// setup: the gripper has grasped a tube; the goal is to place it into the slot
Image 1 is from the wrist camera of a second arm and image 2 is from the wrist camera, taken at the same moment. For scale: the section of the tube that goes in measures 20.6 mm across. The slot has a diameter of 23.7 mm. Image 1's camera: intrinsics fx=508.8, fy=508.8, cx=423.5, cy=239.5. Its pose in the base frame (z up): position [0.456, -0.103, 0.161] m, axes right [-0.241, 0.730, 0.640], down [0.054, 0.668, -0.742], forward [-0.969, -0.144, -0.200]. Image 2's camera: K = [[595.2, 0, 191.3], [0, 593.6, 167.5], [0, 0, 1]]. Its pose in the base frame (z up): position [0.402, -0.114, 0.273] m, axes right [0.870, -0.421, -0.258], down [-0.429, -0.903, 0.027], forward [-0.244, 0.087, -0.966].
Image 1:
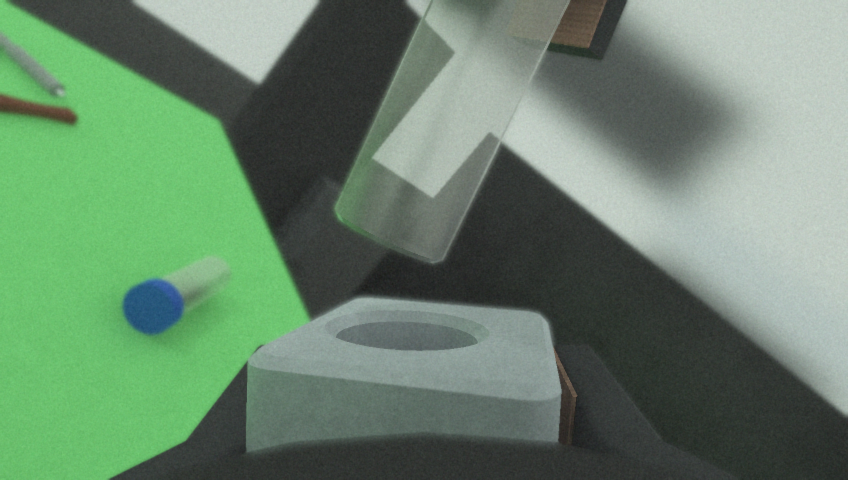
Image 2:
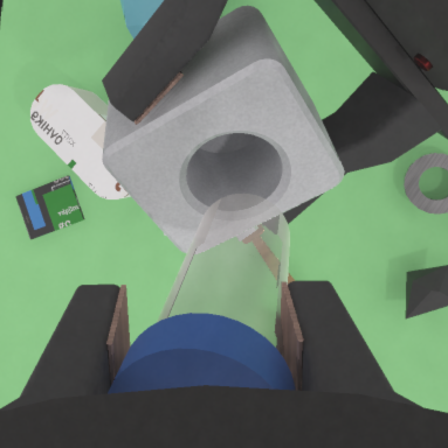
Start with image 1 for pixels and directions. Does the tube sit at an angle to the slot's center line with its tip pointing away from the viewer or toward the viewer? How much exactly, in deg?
Away, 4°
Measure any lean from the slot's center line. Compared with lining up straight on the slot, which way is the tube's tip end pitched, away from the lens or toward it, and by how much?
Away from the lens, 4°
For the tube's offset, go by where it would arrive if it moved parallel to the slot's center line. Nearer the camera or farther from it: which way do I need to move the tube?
Nearer the camera.
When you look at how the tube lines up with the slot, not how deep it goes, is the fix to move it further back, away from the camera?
No
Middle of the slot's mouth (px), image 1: [407, 327]
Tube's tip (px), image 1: [387, 238]
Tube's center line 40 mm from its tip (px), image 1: [490, 20]
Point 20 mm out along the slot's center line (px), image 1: [413, 208]
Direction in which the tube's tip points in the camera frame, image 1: [-0.43, 0.90, 0.10]
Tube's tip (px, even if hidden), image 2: [244, 234]
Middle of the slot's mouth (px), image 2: [235, 178]
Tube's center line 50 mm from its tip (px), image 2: [212, 366]
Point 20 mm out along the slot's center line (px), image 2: [246, 233]
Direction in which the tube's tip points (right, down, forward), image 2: [0.18, -0.29, 0.94]
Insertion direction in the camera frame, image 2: [-0.06, -0.58, 0.81]
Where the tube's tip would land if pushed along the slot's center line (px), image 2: [236, 195]
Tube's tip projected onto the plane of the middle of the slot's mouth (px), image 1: [383, 321]
